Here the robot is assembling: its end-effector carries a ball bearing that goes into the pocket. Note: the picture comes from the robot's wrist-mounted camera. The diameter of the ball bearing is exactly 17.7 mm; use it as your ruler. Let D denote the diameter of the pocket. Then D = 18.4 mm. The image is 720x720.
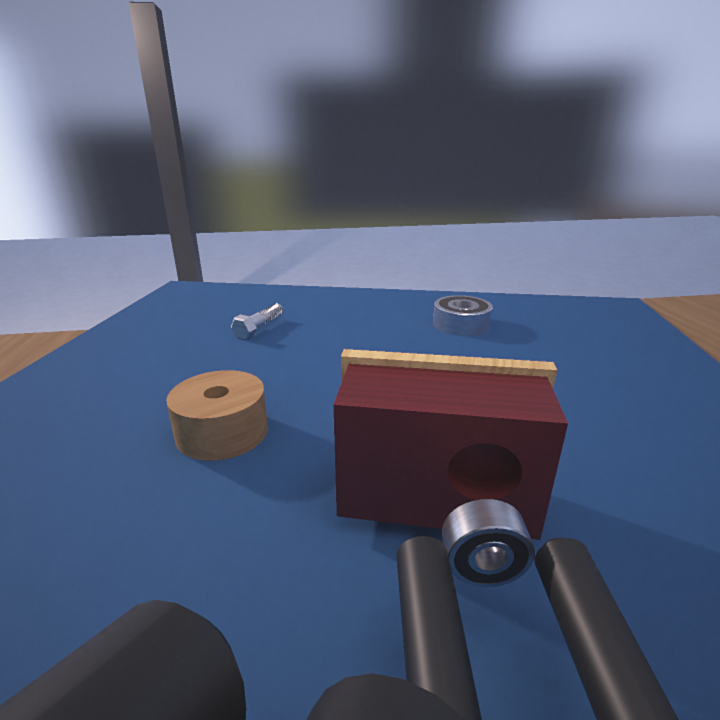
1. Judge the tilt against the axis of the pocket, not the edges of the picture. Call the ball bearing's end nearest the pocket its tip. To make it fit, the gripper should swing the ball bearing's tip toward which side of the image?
Right
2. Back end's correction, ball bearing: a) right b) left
b
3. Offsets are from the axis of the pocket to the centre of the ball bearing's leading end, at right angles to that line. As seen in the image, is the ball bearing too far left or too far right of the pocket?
Too far left
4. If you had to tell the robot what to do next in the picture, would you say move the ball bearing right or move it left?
I'd say move it right.
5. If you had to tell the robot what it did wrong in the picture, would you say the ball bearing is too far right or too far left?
I'd say it's too far left.
